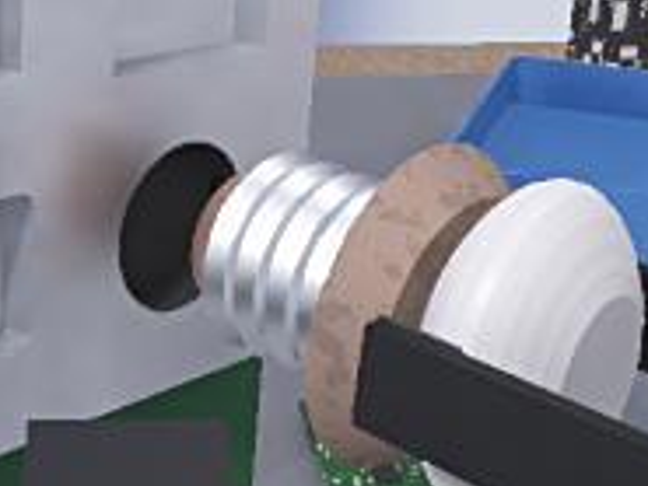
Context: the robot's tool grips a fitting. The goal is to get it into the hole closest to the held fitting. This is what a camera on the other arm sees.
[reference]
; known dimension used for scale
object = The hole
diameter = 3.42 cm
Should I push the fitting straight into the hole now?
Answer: Not yet. Move the fitting 2.1 mm down in the image. Then guide it straight in.
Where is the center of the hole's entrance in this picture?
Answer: (182, 227)
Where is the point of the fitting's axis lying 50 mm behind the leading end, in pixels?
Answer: (464, 327)
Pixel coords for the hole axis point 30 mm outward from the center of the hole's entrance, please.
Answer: (303, 272)
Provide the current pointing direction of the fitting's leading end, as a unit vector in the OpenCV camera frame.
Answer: [-0.70, -0.28, 0.66]
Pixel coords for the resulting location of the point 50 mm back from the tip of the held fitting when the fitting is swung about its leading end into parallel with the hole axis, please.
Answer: (465, 319)
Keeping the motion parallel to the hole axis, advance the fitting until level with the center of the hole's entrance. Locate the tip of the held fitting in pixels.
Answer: (184, 216)
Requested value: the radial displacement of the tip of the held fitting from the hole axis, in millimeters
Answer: 2.2 mm
